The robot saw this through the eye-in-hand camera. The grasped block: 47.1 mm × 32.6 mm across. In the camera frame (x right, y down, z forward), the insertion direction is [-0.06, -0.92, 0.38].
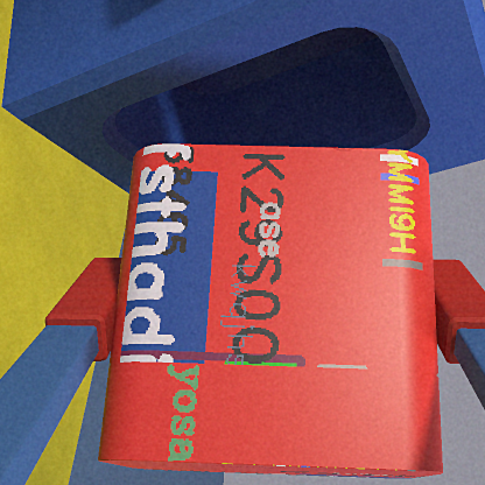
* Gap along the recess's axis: 10.2 mm
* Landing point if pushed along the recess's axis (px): (276, 143)
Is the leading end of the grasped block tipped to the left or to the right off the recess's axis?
Right
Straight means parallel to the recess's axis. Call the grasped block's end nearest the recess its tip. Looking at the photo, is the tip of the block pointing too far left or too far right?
It's pointing too far right.
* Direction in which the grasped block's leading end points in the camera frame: [0.04, -0.94, 0.33]
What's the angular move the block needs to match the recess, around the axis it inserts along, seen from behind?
24.8 degrees counterclockwise
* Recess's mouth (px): (269, 133)
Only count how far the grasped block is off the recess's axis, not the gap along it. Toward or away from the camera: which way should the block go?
Toward the camera
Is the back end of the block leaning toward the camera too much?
No
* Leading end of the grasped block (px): (280, 193)
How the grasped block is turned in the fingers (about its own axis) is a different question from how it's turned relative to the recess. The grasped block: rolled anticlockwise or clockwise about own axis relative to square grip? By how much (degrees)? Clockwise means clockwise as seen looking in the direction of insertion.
Anticlockwise, 0.6°
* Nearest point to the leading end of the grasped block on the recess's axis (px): (272, 184)
